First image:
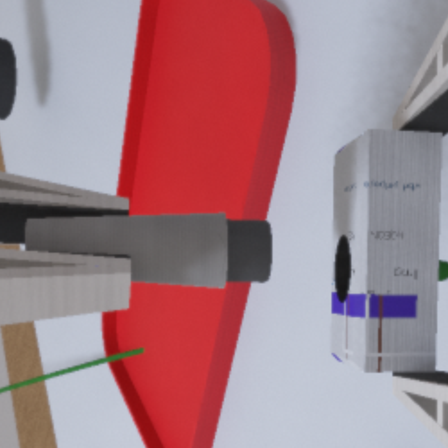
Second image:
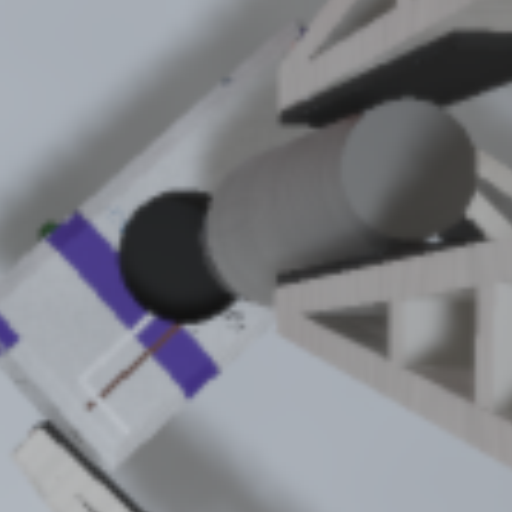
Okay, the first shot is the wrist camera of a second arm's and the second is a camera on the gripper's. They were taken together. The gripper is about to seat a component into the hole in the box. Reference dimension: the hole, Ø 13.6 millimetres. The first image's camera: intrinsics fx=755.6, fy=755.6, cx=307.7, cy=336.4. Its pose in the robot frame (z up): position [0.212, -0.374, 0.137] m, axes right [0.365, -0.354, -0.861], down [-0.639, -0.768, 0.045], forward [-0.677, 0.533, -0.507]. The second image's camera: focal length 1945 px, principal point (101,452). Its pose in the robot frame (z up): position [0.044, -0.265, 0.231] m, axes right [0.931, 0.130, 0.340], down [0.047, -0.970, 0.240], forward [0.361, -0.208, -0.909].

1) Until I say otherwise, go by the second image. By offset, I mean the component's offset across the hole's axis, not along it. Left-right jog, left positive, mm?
4.2 mm
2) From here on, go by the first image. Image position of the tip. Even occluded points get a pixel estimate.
(267,251)
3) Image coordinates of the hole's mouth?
(342,268)
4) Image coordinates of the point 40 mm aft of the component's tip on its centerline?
(49,246)
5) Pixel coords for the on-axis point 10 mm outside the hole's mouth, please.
(293,268)
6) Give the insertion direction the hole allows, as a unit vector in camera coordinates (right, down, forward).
[0.98, 0.00, 0.21]
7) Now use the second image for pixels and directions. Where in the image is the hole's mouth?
(185,256)
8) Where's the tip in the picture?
(263,240)
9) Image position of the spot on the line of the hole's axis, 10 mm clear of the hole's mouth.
(205,245)
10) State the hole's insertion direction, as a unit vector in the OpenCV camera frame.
[-0.15, 0.01, 0.99]
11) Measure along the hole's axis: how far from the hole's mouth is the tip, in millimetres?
15.6 mm
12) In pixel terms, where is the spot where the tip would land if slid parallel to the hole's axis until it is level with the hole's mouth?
(227,259)
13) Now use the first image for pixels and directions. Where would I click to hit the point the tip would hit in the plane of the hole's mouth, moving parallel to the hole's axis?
(346,253)
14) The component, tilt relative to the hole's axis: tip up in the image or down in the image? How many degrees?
up, 0.1°
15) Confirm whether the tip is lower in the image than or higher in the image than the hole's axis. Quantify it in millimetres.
higher, 3.1 mm
